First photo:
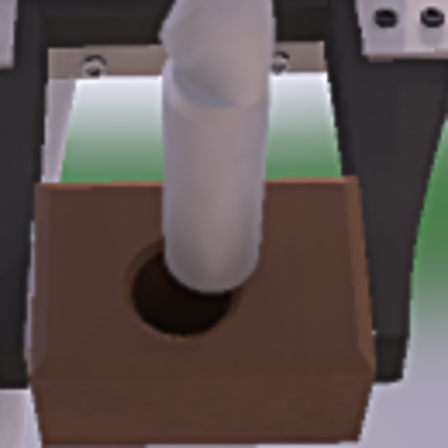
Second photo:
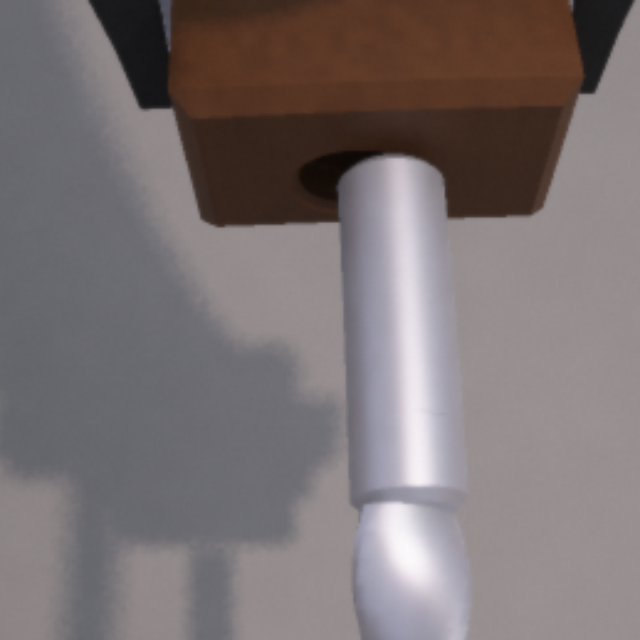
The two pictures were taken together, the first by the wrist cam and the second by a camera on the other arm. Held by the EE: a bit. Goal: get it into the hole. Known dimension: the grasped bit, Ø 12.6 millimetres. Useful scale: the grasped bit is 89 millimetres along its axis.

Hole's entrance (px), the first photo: (182, 287)
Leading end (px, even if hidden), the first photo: (211, 255)
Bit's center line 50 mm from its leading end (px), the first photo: (217, 18)
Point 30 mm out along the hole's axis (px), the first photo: (182, 160)
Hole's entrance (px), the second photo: (355, 184)
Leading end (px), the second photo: (390, 176)
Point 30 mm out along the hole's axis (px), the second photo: (367, 420)
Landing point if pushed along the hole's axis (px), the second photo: (389, 166)
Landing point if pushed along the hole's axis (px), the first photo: (211, 260)
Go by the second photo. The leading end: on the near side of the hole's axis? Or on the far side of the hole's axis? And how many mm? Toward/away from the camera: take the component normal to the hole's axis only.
Near side, 4 mm
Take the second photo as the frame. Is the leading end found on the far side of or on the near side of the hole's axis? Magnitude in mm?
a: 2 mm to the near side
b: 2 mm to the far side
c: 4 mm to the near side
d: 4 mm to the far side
c
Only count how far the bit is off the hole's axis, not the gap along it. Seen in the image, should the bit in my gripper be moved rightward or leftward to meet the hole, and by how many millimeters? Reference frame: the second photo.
Leftward, 4 mm
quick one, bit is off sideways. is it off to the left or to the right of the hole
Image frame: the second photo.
to the right
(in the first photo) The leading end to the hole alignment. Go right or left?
Left
